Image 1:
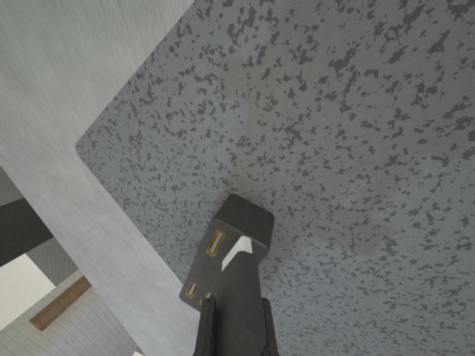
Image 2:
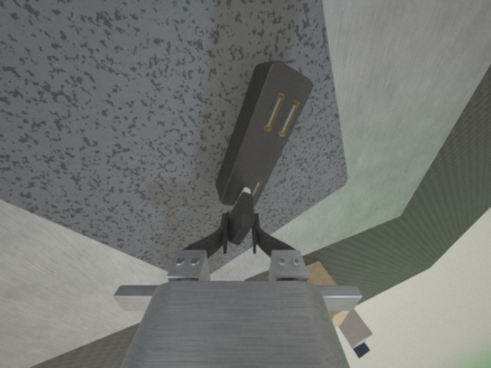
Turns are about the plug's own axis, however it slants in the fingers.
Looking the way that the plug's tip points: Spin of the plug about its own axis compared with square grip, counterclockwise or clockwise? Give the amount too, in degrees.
clockwise, 27°

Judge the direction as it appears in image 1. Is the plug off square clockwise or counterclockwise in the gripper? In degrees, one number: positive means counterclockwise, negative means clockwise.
-27

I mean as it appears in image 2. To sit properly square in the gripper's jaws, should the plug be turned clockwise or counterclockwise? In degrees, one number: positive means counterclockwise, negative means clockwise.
27

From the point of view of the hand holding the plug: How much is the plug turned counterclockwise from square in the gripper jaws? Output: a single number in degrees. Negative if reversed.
-27
